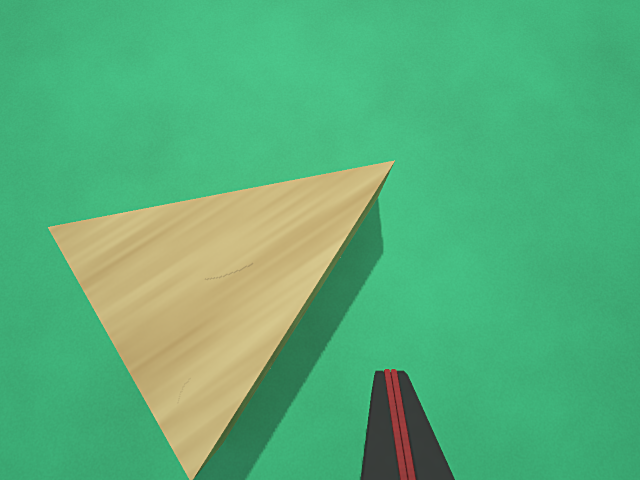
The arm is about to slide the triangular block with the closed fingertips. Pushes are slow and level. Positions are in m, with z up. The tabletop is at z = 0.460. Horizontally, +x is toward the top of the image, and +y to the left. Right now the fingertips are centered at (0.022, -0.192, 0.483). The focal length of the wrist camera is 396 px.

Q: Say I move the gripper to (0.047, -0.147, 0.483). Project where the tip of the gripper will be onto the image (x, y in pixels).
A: (228, 287)

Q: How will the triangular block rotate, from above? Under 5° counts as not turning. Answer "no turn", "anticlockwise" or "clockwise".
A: no turn
